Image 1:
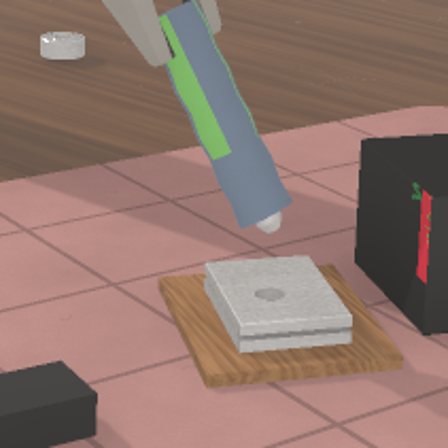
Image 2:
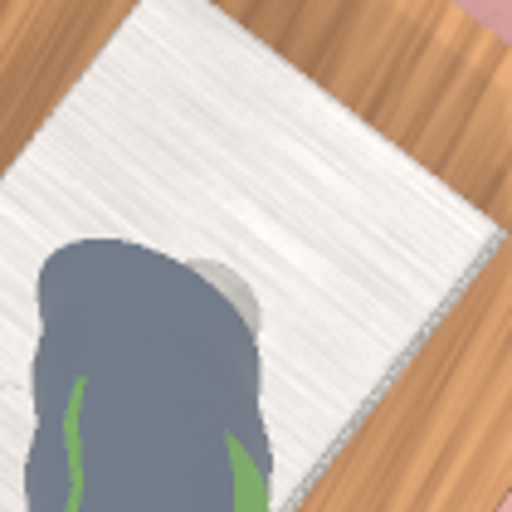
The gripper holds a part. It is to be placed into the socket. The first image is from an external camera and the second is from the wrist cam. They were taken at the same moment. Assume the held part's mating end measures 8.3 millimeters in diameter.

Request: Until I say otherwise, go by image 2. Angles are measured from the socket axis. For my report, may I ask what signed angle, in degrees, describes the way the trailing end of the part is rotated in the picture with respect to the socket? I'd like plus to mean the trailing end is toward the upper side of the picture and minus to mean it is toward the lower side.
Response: -25.8°

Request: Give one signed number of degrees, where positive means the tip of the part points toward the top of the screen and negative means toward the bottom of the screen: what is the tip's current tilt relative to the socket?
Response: 25.8

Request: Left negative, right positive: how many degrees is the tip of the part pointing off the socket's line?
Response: -10.8°

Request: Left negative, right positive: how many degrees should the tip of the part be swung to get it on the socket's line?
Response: 10.8°
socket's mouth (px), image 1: (270, 293)
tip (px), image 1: (273, 229)
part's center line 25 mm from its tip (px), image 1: (238, 155)
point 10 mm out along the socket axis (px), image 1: (271, 262)
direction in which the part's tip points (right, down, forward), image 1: [0.41, 0.91, 0.08]
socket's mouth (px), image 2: (200, 320)
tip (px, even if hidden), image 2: (148, 302)
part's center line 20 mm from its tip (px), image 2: (152, 418)
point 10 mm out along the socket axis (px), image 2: (176, 312)
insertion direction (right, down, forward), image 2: [0.21, 0.20, 0.96]
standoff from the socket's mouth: 20.3 mm
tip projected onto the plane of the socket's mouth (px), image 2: (200, 318)
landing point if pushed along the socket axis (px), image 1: (270, 294)

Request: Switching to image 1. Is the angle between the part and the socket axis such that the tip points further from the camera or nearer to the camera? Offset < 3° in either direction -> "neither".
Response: nearer

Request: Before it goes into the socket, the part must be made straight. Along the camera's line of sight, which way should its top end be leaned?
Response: Toward the camera
